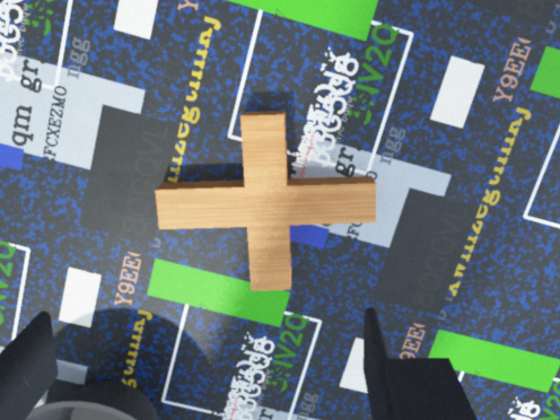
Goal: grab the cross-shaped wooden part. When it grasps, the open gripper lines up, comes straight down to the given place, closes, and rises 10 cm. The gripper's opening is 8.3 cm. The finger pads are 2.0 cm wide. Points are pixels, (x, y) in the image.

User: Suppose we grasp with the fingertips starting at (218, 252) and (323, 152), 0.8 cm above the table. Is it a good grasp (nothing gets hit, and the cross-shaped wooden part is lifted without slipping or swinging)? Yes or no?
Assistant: Yes
